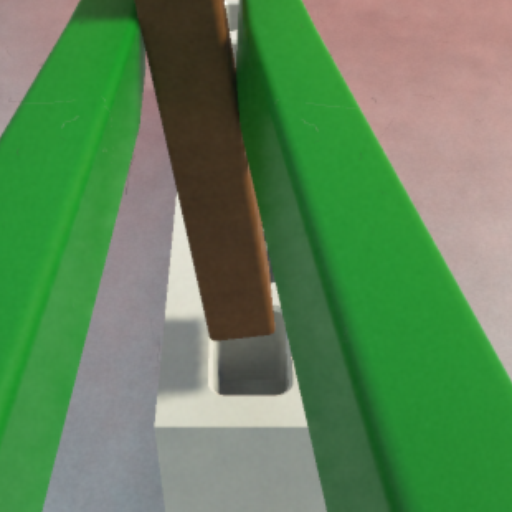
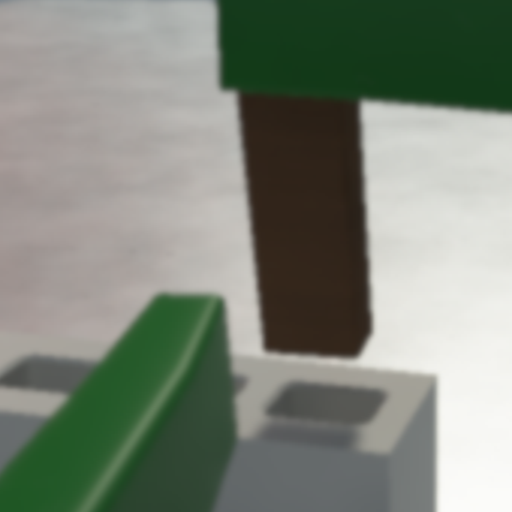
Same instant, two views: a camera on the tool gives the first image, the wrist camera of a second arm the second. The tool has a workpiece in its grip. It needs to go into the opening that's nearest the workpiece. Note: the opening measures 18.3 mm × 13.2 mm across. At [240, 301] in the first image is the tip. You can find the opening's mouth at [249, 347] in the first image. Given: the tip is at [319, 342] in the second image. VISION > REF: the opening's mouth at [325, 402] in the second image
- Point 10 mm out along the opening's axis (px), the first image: [248, 308]
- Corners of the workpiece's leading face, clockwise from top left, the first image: [208, 271], [268, 263], [276, 335], [209, 343]
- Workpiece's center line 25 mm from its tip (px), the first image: [218, 189]
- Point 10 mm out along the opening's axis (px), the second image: [323, 347]
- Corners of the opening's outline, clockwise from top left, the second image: [287, 381], [388, 392], [366, 424], [259, 412]
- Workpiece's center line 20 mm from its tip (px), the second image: [310, 227]
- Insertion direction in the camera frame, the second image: [-0.01, 0.92, 0.39]
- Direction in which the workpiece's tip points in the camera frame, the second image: [0.01, 0.88, 0.48]
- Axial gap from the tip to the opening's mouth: 11 mm
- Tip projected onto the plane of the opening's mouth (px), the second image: [321, 405]
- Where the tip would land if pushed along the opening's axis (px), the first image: [242, 347]
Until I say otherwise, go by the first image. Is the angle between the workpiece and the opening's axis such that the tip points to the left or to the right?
Right
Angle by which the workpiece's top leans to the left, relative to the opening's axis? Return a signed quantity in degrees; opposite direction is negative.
+5.8
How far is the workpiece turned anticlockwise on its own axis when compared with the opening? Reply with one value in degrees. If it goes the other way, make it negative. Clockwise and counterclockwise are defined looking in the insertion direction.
+2.4
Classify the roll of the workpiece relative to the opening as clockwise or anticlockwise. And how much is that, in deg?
2.4° anticlockwise
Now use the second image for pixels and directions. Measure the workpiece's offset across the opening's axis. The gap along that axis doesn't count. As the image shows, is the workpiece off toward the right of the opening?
No
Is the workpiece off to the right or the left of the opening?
It's off to the left.
